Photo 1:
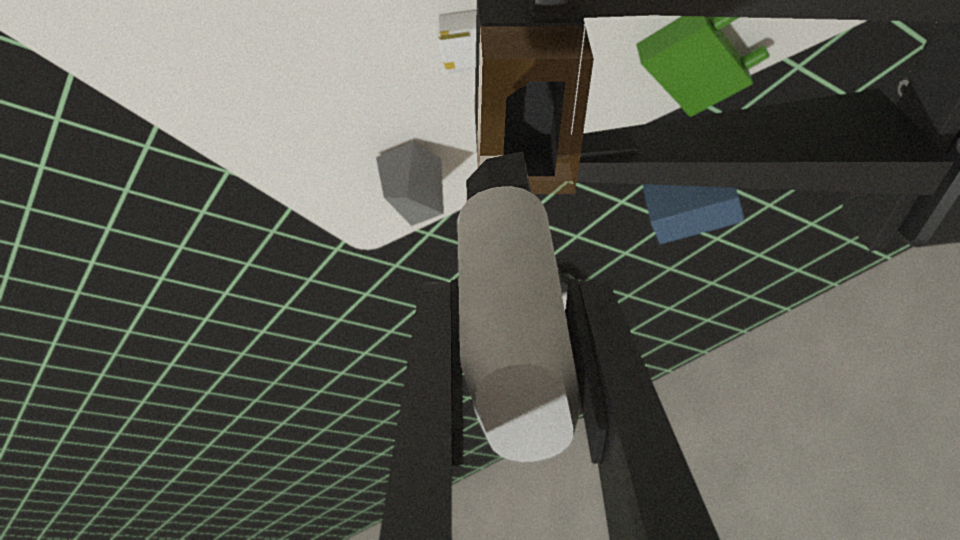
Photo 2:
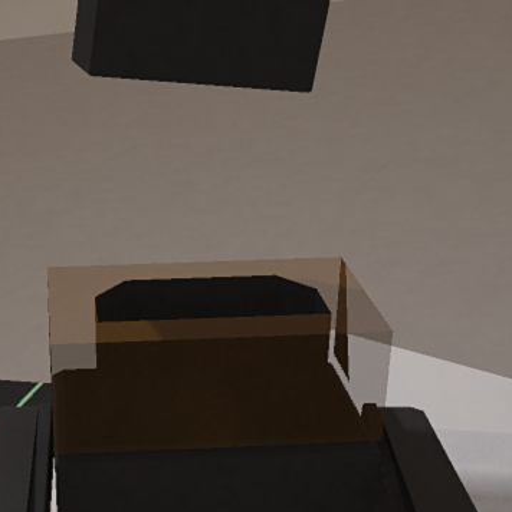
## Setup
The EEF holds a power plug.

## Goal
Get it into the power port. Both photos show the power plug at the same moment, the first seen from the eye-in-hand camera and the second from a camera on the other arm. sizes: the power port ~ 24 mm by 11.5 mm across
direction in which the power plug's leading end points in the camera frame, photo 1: [-0.03, -0.61, 0.79]
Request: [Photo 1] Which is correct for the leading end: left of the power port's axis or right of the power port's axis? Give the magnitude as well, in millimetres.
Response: 7.1 mm left
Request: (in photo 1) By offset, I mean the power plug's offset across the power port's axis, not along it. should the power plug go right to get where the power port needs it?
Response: yes
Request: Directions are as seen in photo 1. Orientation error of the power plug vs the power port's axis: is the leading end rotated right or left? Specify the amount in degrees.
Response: 0.9° left
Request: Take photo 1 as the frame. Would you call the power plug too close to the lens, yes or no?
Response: No
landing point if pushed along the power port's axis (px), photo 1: [498, 139]
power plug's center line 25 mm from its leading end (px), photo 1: [513, 294]
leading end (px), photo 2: [184, 73]
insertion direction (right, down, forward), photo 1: [-0.03, -0.72, 0.69]
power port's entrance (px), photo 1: [532, 131]
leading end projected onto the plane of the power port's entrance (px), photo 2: [182, 274]
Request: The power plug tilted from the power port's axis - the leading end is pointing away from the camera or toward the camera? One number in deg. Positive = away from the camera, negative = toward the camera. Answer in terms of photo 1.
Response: 8.2
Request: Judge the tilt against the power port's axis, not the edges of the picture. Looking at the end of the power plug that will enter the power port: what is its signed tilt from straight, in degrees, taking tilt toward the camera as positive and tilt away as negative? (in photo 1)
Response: -8.2°
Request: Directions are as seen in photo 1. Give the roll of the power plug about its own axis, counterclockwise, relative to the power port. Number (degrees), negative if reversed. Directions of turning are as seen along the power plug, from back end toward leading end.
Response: 12.8
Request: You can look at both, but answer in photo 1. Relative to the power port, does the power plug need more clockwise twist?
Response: Yes.
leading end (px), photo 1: [504, 210]
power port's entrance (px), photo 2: [207, 296]
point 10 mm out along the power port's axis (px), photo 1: [536, 161]
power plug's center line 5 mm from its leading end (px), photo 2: [192, 23]
